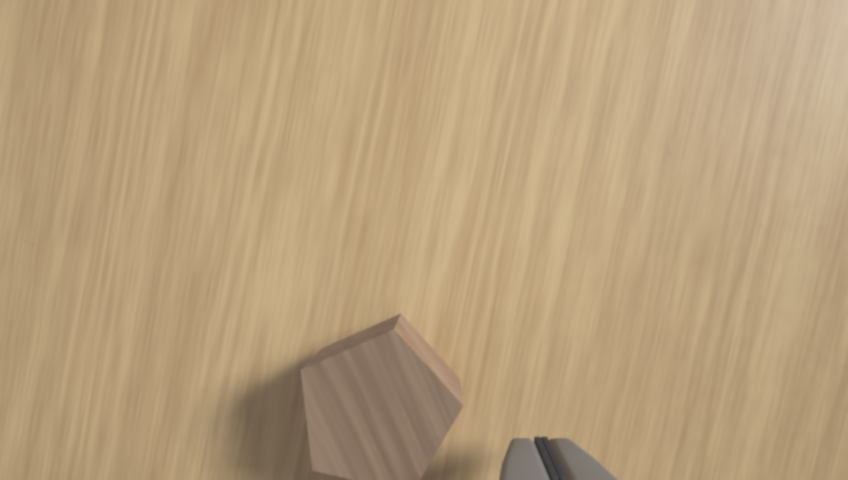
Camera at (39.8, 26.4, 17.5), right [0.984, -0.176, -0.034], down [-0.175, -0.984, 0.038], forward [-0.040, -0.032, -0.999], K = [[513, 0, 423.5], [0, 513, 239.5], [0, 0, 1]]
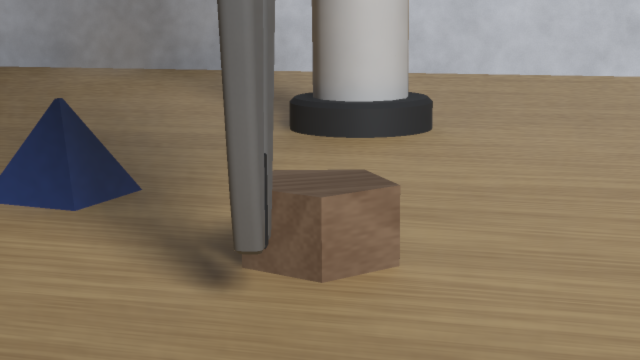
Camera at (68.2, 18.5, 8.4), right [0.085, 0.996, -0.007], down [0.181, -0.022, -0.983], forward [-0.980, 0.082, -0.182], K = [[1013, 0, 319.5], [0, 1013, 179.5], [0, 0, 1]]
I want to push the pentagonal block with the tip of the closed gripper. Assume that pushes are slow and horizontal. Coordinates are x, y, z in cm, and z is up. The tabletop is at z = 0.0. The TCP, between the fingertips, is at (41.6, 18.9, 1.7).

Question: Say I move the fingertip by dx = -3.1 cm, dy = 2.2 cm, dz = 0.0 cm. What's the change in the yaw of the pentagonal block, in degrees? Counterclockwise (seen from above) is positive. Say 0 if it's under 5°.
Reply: 16
